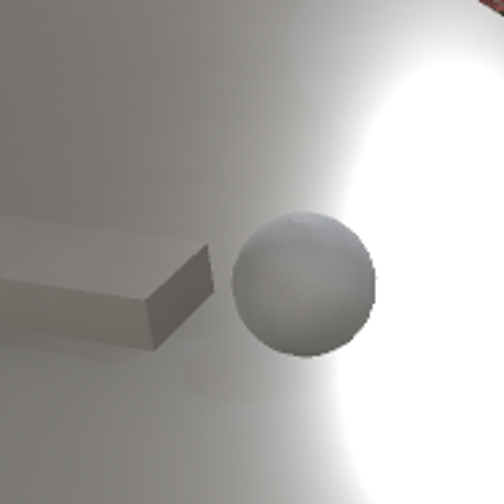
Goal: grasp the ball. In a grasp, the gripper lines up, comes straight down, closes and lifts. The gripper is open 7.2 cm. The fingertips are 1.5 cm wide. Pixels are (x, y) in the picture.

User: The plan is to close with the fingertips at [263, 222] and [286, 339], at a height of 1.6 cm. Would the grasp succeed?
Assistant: Yes
